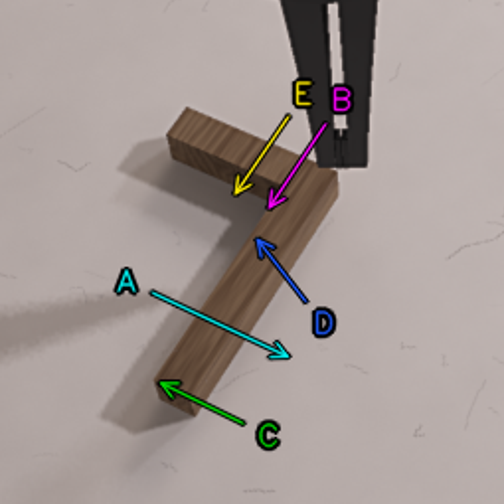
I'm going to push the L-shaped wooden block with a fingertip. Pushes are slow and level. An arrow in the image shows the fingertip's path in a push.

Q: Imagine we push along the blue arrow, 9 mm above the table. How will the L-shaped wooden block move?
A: It slides along with almost no turn.
